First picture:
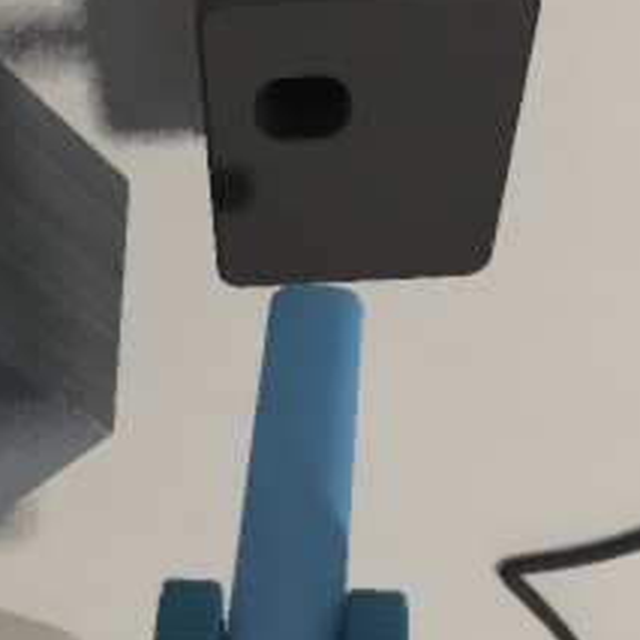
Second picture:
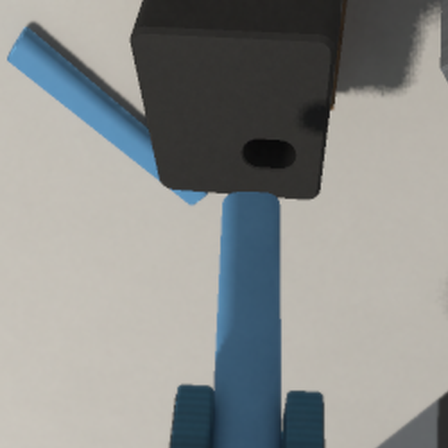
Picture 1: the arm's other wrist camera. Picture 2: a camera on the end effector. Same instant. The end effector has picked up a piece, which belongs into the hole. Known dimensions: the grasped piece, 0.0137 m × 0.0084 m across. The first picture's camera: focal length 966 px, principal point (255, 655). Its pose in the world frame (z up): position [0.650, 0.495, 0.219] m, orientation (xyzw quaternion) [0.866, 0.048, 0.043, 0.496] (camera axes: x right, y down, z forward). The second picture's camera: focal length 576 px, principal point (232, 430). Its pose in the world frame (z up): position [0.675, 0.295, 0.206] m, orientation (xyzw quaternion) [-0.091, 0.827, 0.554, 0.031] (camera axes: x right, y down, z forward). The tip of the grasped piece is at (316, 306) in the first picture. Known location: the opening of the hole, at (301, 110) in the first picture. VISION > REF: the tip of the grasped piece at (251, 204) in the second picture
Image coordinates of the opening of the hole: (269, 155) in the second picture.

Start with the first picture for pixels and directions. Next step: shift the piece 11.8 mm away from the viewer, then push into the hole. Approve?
Not yet. That move goes the wrong way. Swing the piece's back end 7° to the right, pivoting on its leading end. Twist it 3° anticlockwise, as seen from its back end. Move the piece 11.8 mm toward the viewer. Then slide it straight in.
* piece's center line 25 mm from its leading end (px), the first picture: (303, 434)
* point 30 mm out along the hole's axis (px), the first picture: (312, 238)
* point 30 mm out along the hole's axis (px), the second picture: (254, 240)
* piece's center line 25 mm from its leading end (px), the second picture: (249, 290)
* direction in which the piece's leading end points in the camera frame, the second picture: [0.03, -0.92, 0.40]
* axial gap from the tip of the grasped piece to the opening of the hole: 29.5 mm
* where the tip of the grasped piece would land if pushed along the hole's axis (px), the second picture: (267, 117)
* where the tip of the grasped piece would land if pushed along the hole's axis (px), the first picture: (305, 182)

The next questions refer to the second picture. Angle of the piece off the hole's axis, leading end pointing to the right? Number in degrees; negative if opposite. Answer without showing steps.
-7

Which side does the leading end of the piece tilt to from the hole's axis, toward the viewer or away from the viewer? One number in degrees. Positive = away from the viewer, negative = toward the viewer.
+1
